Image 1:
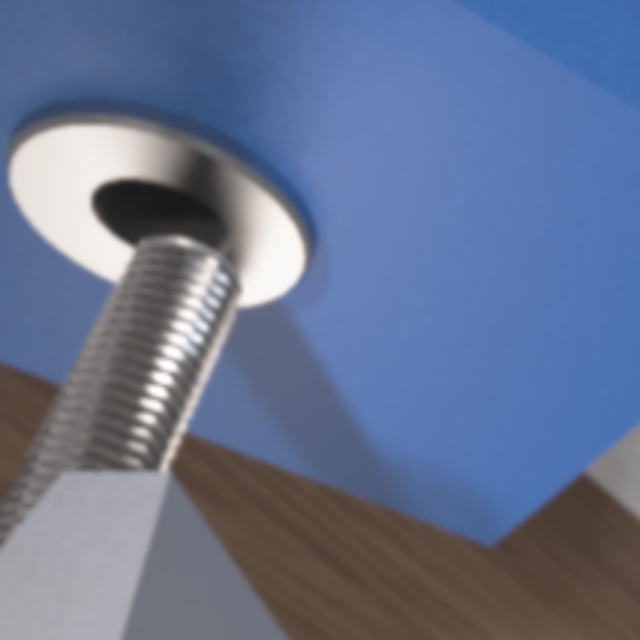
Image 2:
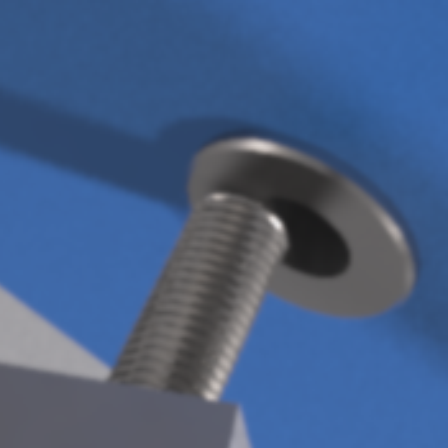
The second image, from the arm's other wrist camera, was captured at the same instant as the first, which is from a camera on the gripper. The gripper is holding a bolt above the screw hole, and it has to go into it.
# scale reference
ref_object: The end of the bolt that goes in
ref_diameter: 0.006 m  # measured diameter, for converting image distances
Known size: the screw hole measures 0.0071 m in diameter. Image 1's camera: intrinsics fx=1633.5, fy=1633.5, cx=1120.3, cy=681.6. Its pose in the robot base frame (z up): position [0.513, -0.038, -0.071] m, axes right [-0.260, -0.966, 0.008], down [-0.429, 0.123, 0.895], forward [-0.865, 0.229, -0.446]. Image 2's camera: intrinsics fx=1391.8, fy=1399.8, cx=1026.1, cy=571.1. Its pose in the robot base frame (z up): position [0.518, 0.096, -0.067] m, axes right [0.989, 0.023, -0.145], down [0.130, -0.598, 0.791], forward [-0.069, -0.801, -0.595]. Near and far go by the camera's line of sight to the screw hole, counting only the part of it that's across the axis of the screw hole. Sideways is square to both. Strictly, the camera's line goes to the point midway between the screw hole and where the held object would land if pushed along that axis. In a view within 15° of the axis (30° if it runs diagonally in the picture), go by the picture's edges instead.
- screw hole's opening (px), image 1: [161, 222]
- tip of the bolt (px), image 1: [189, 272]
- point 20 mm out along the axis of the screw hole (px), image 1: [61, 524]
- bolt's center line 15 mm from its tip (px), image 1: [97, 464]
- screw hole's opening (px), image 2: [299, 238]
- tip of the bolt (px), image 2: [241, 226]
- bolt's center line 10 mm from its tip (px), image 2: [191, 332]
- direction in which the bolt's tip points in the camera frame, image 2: [0.00, -0.82, 0.57]
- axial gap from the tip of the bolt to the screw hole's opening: 0.6 mm
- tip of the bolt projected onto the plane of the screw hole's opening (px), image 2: [245, 221]
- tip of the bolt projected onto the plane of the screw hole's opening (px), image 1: [192, 265]
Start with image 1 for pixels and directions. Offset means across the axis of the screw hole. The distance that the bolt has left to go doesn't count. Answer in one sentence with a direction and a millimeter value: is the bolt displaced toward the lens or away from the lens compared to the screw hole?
It is displaced 2.9 mm away from the lens.
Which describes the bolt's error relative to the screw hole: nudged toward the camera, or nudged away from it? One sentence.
It's nudged away from the camera.
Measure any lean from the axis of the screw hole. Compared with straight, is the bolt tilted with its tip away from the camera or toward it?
It's tilted with its tip away from the camera.
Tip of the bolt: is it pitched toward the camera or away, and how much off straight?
Away, 7°
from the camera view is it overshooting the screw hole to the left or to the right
to the right
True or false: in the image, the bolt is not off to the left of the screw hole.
True
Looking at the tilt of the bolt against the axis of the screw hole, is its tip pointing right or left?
right
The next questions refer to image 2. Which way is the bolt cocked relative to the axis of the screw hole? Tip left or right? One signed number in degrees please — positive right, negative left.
-7
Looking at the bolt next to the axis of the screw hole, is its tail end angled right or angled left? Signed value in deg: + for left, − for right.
-7
